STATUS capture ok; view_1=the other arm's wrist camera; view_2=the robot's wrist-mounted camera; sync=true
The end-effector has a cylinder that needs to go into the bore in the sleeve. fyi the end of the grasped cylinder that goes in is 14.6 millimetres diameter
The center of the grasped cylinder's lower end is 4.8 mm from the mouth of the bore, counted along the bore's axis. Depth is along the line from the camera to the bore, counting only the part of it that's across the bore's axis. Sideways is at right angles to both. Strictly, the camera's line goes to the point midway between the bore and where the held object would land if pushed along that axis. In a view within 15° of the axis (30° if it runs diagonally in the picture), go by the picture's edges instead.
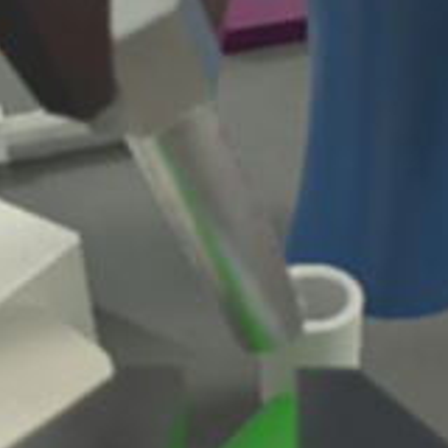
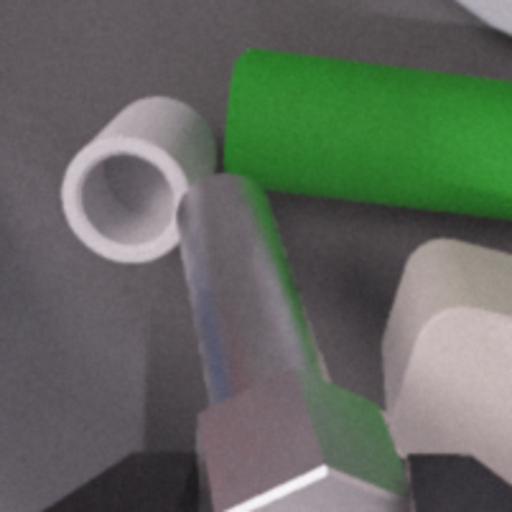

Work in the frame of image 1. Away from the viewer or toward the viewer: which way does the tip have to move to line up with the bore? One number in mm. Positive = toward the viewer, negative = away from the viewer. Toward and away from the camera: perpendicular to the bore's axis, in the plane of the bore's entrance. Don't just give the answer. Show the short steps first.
Image 1: tip at [269, 322], bore at [310, 295]
Image 2: tip at [223, 216], bore at [126, 202]
Let g be the gap along the axis, d the offset away from image 1's camera, and s the offset to the right in image 1
s ≈ -7.9 mm
In image 1 it looks -5.1 mm out along the axis: 0.77 g + 0.64 d + 0.02 s = -5.1
In image 2 it looks -6.8 mm out along the axis: 0.34 g + 0.85 d - 0.4 s = -6.8
Solving: g = 5.0 mm, d = -13.7 mm
=> -13.7
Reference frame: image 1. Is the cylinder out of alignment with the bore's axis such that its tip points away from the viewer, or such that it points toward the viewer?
Away
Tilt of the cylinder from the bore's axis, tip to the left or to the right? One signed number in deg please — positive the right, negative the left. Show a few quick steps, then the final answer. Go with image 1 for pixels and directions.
Tip at [269, 322]
50 mm back along its center line: [164, 107]
If it were straight, that would be at [263, 76]
The difference has a component of 97.7 px to the left
At about 6.56 px/mm, that's 97.7 / 6.56 = 14.9 mm
Its tail end leans asin(14.9 / 50) = 17° that way, so its tip points to the right
=> +17
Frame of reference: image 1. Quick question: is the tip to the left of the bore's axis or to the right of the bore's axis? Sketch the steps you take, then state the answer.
Tip at [269, 322], bore at [310, 295]
Gap along the axis ≈ 4.8 mm
Pushed straight in, it lands at [269, 342]
Its miss has a component of 41.0 px to the left
Scale that way ≈ 5.2 px/mm
Offset = 41.0 / 5.2 = 7.9 mm
=> Left
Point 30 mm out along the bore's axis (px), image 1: [311, 166]
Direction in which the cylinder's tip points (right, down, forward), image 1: [0.32, 0.68, 0.66]
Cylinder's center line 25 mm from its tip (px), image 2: [247, 308]
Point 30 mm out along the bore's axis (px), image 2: [80, 267]
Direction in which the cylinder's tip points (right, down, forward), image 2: [-0.21, -0.60, 0.77]
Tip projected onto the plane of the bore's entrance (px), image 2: [226, 207]
